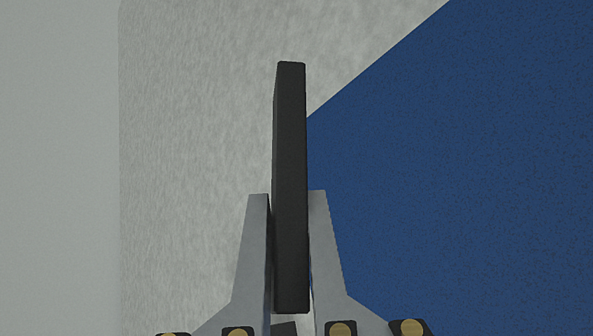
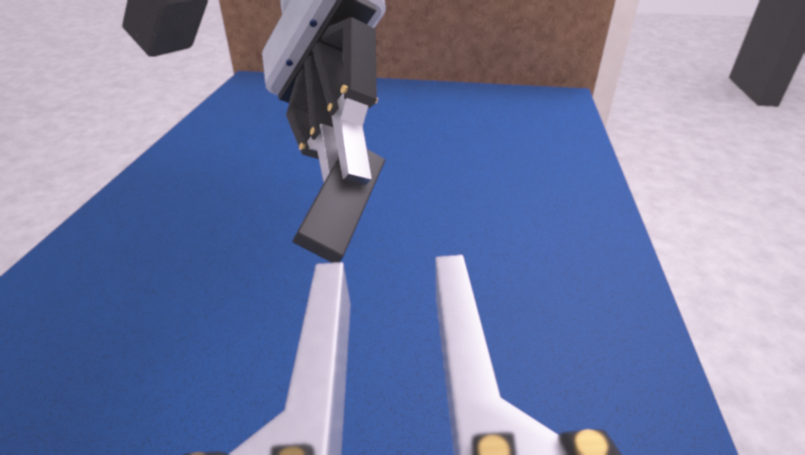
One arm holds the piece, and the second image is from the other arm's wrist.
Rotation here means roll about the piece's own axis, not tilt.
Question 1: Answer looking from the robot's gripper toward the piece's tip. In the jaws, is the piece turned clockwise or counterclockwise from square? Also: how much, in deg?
9 degrees clockwise

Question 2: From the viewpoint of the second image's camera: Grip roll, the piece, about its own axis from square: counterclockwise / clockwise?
Counterclockwise

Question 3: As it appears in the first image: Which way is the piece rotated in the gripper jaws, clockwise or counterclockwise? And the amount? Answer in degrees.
9 degrees clockwise
